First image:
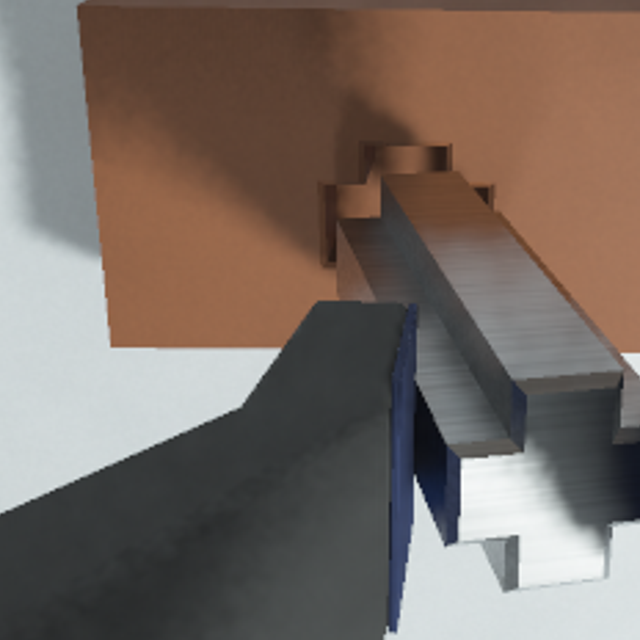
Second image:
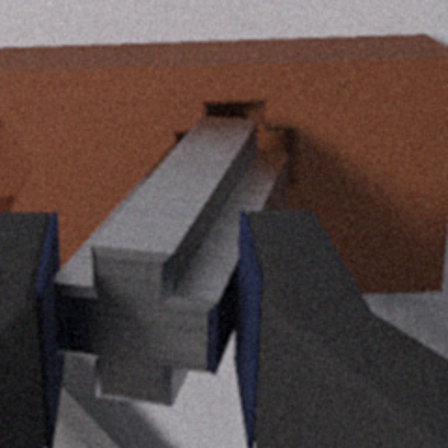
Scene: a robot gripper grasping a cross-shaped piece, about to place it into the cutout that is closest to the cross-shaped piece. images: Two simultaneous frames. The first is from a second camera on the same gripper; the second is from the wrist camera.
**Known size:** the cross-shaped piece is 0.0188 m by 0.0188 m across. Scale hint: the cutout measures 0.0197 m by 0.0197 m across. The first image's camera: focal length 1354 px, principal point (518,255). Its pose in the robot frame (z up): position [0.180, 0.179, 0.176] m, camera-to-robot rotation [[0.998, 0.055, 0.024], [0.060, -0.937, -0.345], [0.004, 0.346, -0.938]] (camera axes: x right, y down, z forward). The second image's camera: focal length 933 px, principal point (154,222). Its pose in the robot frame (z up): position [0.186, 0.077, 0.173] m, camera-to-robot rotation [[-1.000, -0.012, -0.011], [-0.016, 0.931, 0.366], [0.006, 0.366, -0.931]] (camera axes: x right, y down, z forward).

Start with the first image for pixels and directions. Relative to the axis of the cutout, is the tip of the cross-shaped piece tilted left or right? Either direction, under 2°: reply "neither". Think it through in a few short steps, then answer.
Tip at (417,249)
50 mm back along its center line: (544,453)
If it were straight, that would be at (375,460)
The difference has a component of 163.9 px right
At about 12.27 px/mm, that's 163.9 / 12.27 = 13.4 mm
Its back end leans asin(13.4 / 50) = 16° that way, so its tip points left
=> left
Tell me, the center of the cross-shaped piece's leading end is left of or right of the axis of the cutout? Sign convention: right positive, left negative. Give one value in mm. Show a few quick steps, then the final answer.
Tip at (417,249), cutout at (406,226)
Gap along the axis ≈ 7.3 mm
Pushed straight in, it lands at (421,228)
Its miss has a component of 14.5 px right
Scale that way ≈ 8.34 px/mm
Offset = 14.5 / 8.34 = 1.7 mm
=> 1.7
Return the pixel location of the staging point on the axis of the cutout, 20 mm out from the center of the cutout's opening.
(392,287)
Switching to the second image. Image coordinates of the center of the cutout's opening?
(236,160)
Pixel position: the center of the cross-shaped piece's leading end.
(229,173)
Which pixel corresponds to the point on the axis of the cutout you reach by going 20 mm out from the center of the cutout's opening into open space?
(248,200)
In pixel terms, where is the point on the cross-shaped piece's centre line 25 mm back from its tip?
(194,228)
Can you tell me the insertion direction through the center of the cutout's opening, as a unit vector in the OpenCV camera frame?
[-0.01, -0.37, 0.93]
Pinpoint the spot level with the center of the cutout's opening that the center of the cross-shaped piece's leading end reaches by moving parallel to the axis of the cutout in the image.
(226,159)
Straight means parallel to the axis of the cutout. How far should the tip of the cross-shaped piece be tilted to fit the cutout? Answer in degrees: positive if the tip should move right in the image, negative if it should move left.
-15°
